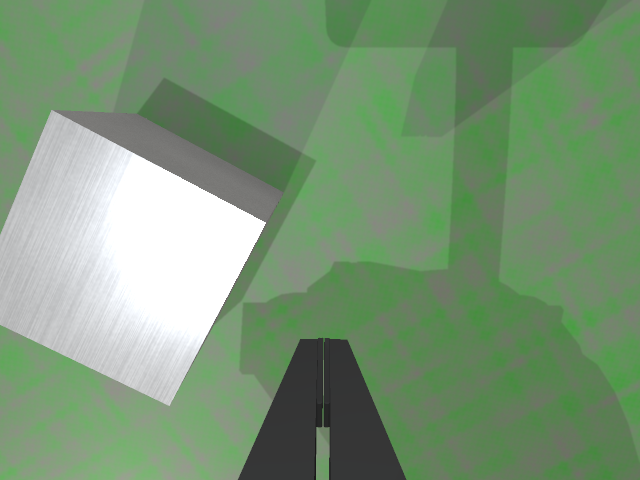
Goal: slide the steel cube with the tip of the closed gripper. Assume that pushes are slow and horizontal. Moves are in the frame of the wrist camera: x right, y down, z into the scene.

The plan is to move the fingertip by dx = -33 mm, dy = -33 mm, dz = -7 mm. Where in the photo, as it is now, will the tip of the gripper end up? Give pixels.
[180, 209]

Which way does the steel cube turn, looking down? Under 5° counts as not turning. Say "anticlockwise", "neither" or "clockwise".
anticlockwise

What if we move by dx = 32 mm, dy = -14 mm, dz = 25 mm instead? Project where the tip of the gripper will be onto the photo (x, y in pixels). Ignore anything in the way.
[434, 282]

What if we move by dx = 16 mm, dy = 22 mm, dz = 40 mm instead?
[374, 394]
